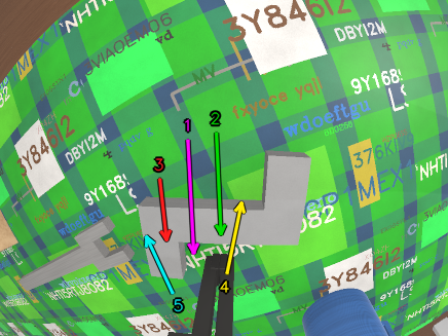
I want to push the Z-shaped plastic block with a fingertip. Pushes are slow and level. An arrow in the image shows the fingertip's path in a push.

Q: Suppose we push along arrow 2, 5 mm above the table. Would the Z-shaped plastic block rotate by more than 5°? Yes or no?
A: No
